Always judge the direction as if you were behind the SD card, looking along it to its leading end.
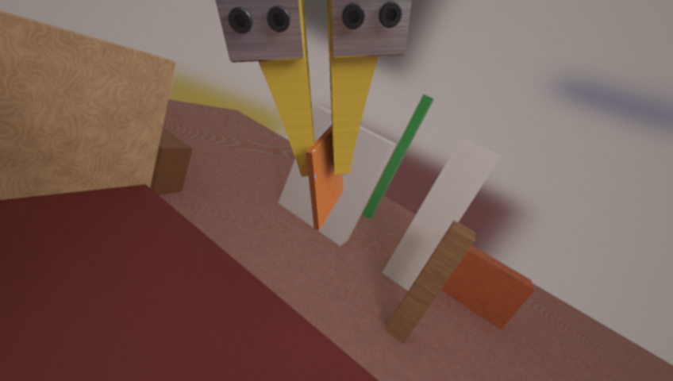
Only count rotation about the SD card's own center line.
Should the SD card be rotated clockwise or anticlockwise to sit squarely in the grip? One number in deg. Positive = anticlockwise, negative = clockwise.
26

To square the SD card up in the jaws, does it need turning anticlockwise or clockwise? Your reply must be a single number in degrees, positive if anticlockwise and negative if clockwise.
26
